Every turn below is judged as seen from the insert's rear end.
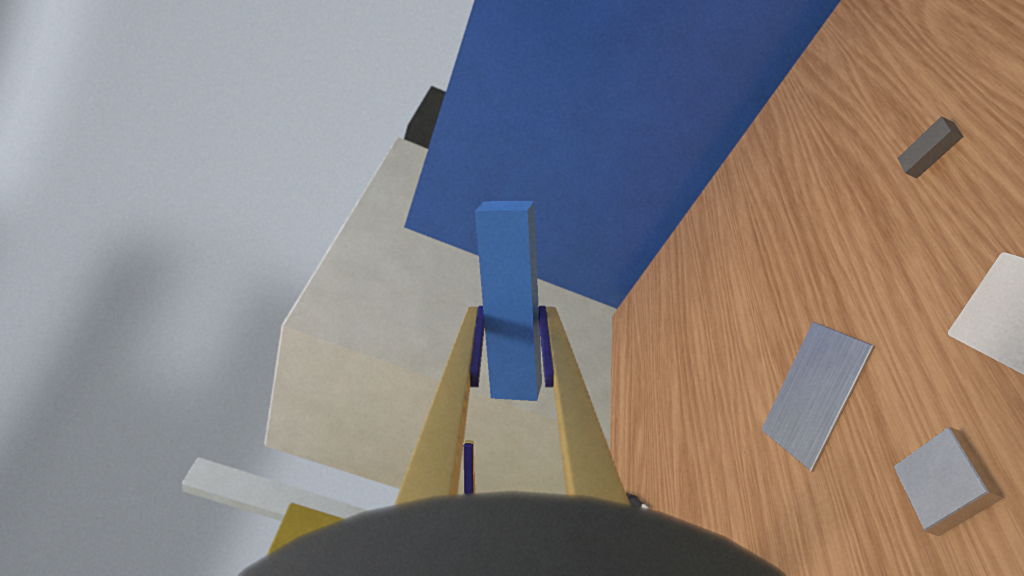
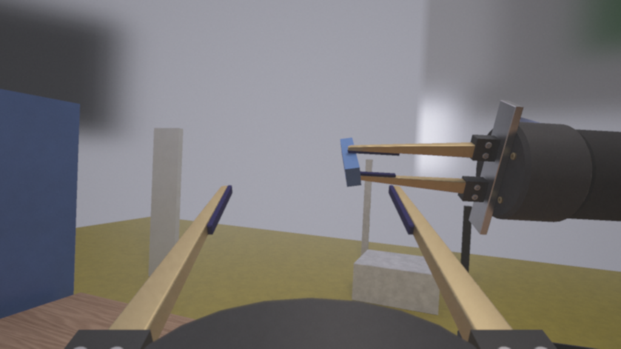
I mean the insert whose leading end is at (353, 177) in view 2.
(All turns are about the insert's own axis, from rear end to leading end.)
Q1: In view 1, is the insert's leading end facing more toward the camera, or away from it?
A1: away
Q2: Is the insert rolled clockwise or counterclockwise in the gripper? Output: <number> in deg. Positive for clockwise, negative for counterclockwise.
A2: 11
